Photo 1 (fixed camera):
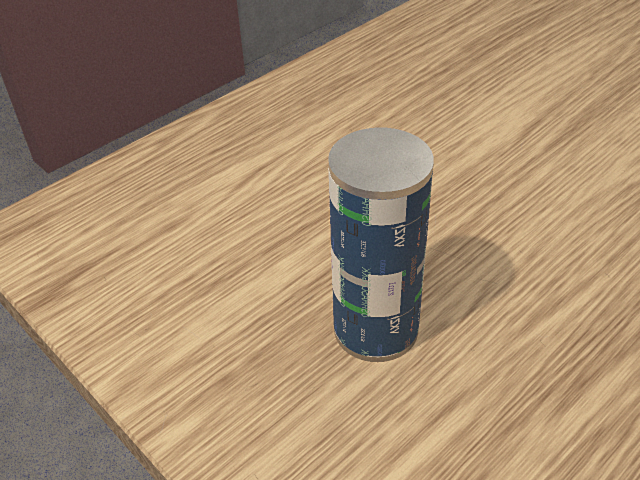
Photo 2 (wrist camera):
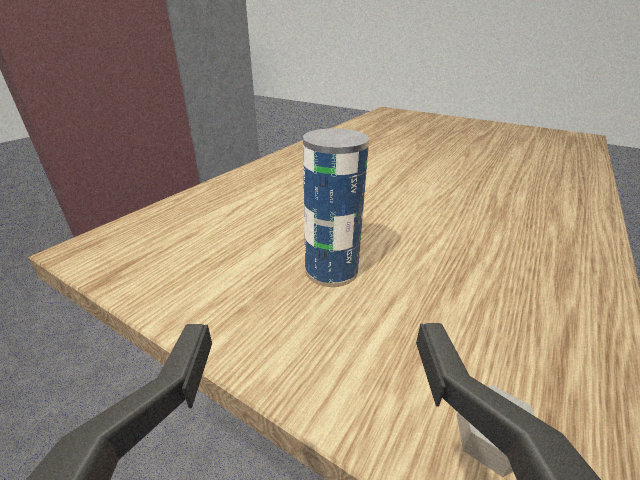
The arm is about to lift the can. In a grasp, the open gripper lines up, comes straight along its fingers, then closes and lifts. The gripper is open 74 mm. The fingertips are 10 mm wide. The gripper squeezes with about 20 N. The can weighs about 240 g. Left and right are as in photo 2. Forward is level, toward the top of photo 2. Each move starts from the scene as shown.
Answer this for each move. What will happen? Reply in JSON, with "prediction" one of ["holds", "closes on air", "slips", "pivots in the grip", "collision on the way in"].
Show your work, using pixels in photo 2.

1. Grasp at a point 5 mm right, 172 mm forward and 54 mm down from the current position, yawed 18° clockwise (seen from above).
Open fingertips: (282, 218) and (365, 231)
Their height above the table: 65 mm
Way in: clear.
The fingers overlap it by 4 mm from their tips.
They meet a corner or a slope.
That's too steep for friction to hold.
Answer: {"prediction": "slips"}

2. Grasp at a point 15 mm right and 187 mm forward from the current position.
Open fingertips: (289, 157) and (381, 157)
Their height above the table: 119 mm
Way in: clear.
The fingers overlap it by 20 mm from their tips.
Width at the pads: 50 mm
Once gripped, the pads press on it about 15° from head-on.
Weight: about 240 g
Center of mass: (333, 211)
The pads can hold that.
Answer: {"prediction": "holds"}

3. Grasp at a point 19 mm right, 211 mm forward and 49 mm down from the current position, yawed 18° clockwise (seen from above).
Open fingertips: (300, 194) and (376, 204)
Their height above the table: 70 mm
Way in: clear.
The fingers overlap it by 45 mm from their tips.
Width at the pads: 52 mm
Once gripped, the pads press on it head-on.
Weight: about 240 g
Center of mass: (333, 211)
The pads can hold that.
Answer: {"prediction": "holds"}

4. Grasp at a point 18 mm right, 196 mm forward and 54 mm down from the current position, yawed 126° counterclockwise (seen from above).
Open fingertips: (312, 197) and (364, 227)
Their height above the table: 66 mm
Way in: clear.
The fingers overlap it by 22 mm from their tips.
Width at the pads: 51 mm
Once gripped, the pads press on it about 10° from head-on.
Weight: about 240 g
Center of mass: (333, 211)
The pads can hold that.
Answer: {"prediction": "holds"}

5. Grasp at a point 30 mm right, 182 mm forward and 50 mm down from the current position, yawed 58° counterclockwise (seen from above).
Open fingertips: (331, 234) and (369, 199)
Their height above the table: 69 mm
Way in: clear.
The fingers overlap it by 7 mm from their tips.
They meet a corner or a slope.
That's too steep for friction to hold.
Answer: {"prediction": "slips"}

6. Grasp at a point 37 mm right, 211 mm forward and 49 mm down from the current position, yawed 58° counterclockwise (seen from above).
Open fingertips: (338, 215) and (372, 186)
Their height above the table: 70 mm
Way in: a finger hits the can at (352, 214).
Answer: {"prediction": "collision on the way in"}

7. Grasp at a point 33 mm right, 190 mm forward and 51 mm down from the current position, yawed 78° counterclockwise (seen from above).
Open fingertips: (348, 232) and (358, 194)
Their height above the table: 68 mm
Way in: clear.
The fingers overlap it by 8 mm from their tips.
They meet a corner or a slope.
That's too steep for friction to hold.
Answer: {"prediction": "slips"}

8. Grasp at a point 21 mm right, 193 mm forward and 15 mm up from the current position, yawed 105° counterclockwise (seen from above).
Open fingertips: (329, 125) and (360, 150)
Their height above the table: 134 mm
Way in: clear.
The fingers overlap it by 21 mm from their tips.
Width at the pads: 50 mm
Once gripped, the pads press on it about 15° from head-on.
Weight: about 240 g
Center of mass: (333, 211)
The pads can hold that.
Answer: {"prediction": "holds"}
